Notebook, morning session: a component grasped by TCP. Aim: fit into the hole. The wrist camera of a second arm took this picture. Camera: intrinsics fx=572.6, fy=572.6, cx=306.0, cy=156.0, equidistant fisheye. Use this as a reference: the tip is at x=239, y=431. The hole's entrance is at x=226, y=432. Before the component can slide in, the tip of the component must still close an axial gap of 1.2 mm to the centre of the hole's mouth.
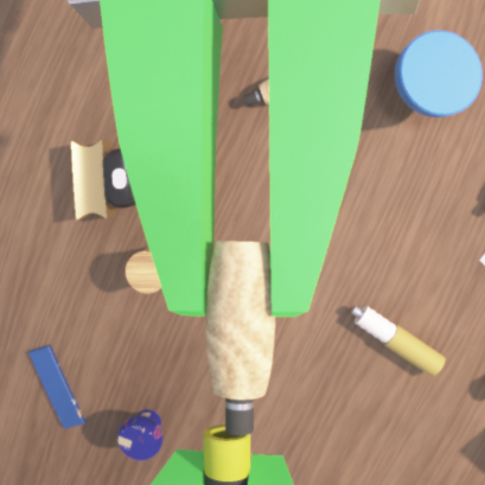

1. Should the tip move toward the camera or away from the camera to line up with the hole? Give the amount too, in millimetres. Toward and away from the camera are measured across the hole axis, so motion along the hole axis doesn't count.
2 mm away
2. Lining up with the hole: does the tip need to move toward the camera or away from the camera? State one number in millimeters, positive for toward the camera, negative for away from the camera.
-2
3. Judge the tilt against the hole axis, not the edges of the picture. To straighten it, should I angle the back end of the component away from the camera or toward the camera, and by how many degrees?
Toward the camera, 4 degrees
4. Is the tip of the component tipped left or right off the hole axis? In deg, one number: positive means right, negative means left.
-1
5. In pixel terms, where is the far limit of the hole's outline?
x=226, y=426
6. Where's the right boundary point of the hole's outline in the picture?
x=242, y=432
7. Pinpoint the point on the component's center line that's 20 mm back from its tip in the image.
x=240, y=350
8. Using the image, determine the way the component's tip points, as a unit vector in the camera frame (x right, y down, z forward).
[-0.02, 0.99, -0.15]
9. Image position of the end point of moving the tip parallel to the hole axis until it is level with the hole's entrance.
x=239, y=435
